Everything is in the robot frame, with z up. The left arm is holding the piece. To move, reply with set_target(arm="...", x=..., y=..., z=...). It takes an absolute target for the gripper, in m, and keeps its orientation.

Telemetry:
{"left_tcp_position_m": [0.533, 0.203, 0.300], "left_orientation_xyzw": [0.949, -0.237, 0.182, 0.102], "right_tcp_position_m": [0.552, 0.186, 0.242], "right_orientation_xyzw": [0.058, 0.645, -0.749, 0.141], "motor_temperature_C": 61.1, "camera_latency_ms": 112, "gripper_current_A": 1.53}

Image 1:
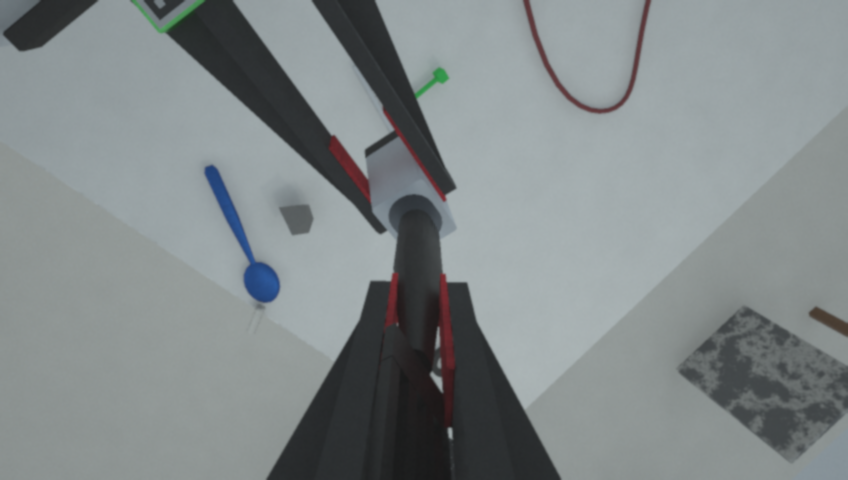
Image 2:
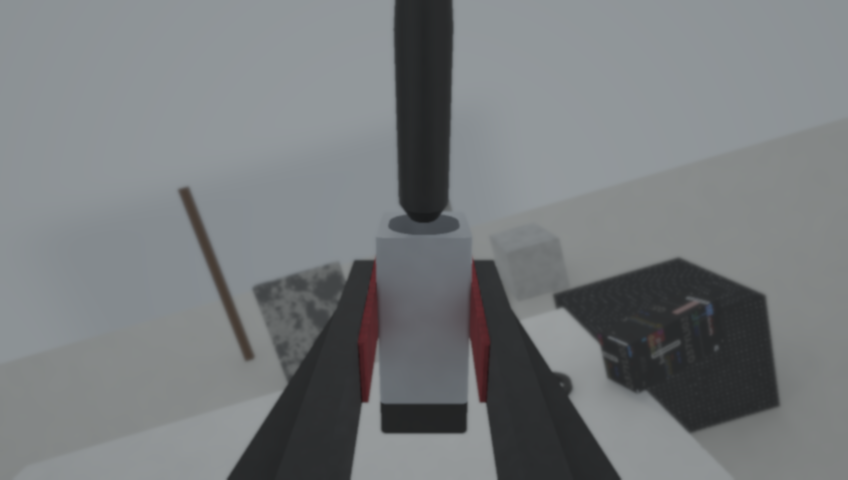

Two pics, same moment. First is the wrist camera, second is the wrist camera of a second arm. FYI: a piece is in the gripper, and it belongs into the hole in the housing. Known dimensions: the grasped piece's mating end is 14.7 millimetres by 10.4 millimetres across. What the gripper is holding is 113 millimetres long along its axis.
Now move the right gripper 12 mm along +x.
set_target(arm="right", x=0.564, y=0.186, z=0.242)
